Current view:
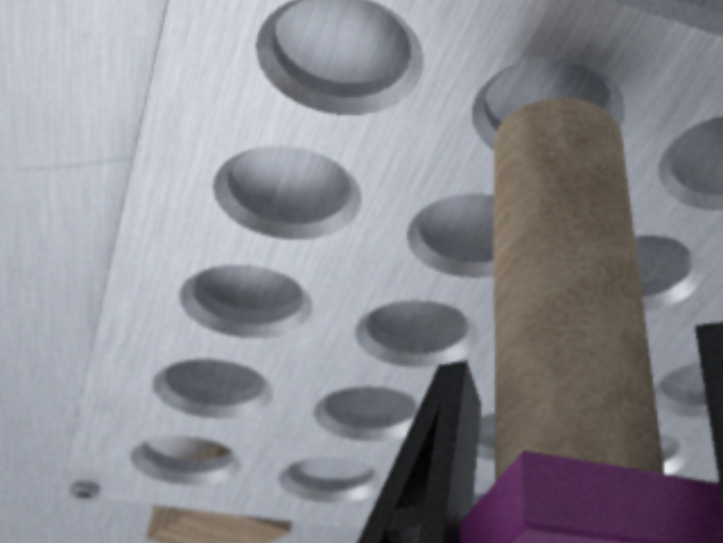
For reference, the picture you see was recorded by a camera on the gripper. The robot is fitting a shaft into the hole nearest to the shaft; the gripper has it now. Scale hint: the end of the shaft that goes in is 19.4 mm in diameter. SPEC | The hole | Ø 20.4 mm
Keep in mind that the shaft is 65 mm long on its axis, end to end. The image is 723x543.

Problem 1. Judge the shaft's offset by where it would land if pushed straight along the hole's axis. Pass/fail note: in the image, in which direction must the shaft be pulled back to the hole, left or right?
Left

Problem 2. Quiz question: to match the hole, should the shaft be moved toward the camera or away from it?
Away from it

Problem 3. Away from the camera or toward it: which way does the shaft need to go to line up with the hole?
away
